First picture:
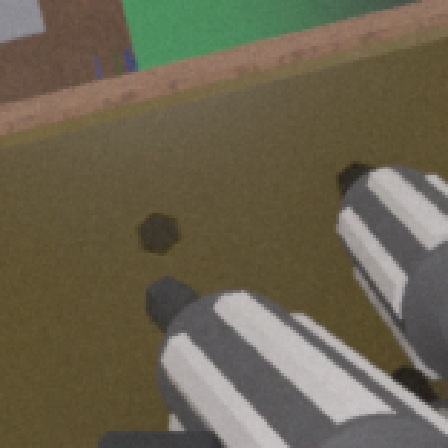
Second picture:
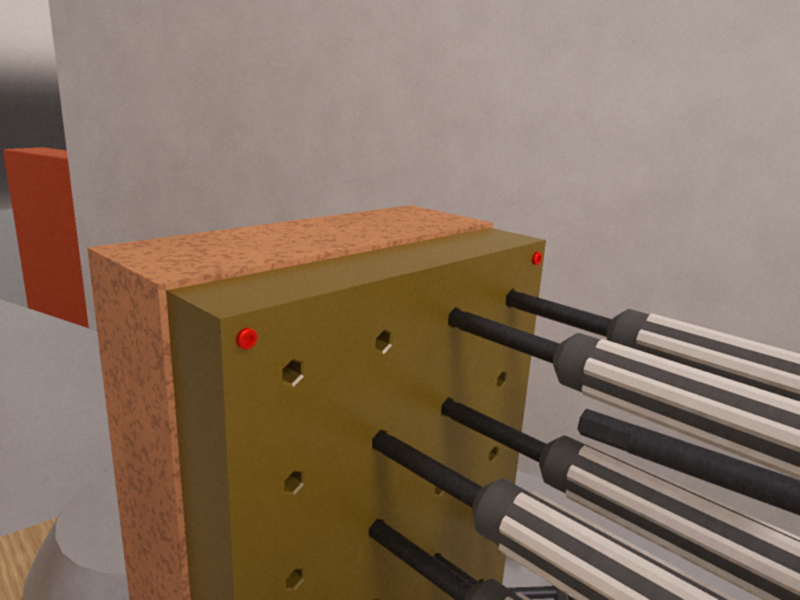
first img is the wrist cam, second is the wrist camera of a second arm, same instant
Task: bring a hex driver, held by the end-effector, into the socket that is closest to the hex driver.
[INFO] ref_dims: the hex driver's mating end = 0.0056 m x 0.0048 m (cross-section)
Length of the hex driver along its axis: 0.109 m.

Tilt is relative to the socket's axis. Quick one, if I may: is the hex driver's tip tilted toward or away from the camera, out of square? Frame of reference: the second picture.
Toward

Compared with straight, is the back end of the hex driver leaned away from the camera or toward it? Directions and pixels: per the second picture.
Away from the camera

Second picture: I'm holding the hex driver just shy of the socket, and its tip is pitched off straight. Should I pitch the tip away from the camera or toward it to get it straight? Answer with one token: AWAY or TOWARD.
AWAY

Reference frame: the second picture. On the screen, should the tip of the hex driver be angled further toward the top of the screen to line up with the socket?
Yes

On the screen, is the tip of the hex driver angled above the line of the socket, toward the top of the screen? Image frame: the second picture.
No

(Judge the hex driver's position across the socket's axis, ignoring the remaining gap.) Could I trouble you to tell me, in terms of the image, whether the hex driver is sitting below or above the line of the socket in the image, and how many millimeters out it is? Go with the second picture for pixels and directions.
Above, 1.0 mm

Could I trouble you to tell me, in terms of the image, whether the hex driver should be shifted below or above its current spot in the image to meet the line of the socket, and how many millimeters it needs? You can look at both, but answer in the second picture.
Below, 1.0 mm

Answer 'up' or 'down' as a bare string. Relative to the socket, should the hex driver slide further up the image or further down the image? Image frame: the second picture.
down
